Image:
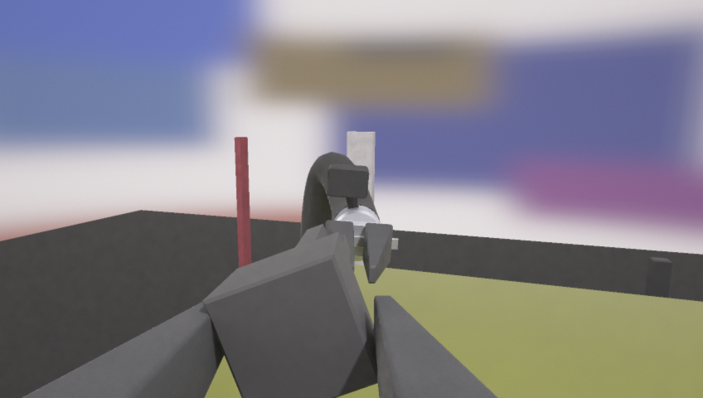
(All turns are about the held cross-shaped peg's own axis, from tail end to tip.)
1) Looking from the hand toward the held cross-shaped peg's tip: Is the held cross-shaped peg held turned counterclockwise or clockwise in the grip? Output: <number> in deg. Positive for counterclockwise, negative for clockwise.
20
